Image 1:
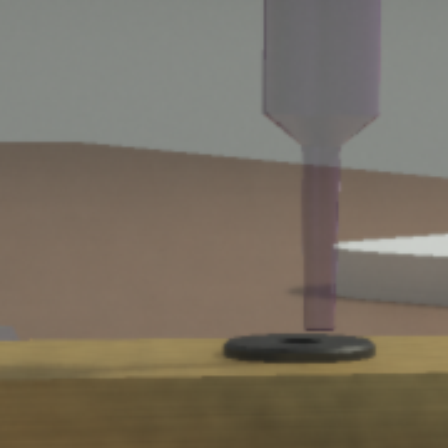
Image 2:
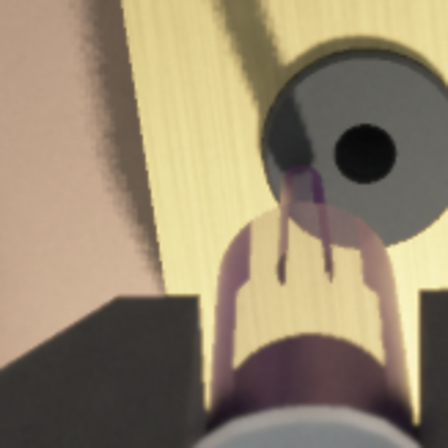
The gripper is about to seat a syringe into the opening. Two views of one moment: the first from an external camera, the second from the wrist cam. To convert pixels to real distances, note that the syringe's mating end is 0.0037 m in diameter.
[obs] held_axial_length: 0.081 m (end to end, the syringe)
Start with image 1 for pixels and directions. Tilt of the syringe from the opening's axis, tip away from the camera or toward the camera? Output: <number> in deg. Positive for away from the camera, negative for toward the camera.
0
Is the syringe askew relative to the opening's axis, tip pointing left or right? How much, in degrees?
0 degrees
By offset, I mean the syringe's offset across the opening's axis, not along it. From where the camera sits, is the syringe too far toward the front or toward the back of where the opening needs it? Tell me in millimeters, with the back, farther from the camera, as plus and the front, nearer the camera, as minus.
-4 mm
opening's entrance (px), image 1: (299, 341)
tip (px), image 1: (319, 329)
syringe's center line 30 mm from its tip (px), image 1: (322, 19)
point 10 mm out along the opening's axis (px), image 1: (300, 239)
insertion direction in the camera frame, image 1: [-0.02, 1.00, 0.06]
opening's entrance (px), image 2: (365, 154)
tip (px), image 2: (302, 184)
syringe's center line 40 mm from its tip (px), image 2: (311, 412)
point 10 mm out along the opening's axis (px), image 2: (370, 198)
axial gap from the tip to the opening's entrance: 2 mm
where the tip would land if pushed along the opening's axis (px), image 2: (302, 177)
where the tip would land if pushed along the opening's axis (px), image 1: (319, 346)
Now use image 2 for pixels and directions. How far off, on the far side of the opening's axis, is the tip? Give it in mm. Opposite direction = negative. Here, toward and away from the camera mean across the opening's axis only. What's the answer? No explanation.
1
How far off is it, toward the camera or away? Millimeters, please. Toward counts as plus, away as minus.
-1 mm
